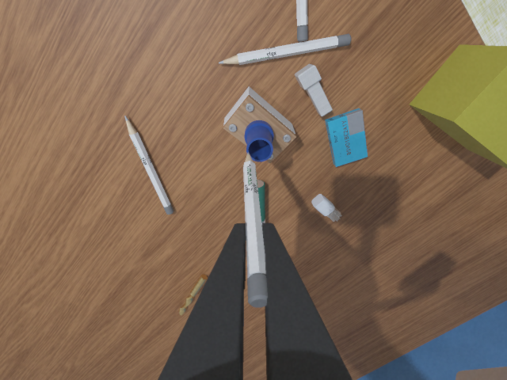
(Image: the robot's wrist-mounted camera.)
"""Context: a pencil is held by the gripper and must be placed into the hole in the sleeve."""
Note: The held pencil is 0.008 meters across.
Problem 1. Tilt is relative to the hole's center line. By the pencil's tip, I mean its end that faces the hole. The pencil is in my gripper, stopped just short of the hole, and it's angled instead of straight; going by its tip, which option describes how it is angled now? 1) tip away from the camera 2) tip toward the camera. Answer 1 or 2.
2

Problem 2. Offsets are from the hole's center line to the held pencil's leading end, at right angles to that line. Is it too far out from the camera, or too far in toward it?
Too far in toward the camera, 2.3 mm.

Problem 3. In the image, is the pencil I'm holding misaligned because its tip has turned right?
No

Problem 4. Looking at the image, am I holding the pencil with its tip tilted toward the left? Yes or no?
Yes

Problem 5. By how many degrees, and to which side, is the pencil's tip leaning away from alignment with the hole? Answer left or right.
3 degrees, left

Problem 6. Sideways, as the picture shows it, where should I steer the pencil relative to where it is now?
Further right

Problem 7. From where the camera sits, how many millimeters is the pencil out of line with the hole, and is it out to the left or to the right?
7.9 mm, to the left

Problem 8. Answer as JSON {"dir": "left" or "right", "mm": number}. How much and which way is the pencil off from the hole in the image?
{"dir": "left", "mm": 7.9}
